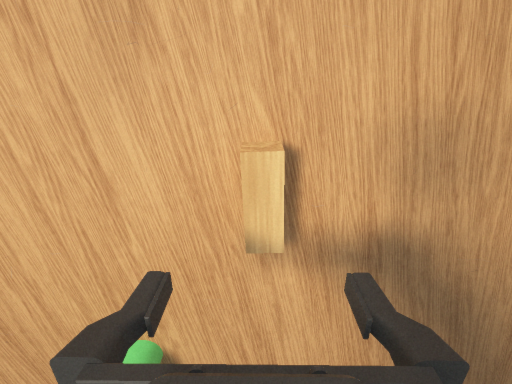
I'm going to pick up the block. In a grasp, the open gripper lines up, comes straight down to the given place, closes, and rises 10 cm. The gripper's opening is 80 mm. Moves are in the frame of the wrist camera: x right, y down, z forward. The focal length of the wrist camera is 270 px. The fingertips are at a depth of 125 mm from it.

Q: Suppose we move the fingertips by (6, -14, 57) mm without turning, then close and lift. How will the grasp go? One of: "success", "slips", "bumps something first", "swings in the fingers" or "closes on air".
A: closes on air

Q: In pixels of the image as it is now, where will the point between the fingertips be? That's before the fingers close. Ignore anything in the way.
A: (266, 232)

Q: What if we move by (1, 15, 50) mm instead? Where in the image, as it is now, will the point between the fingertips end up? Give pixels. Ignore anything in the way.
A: (258, 279)

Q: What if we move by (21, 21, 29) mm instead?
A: (294, 301)
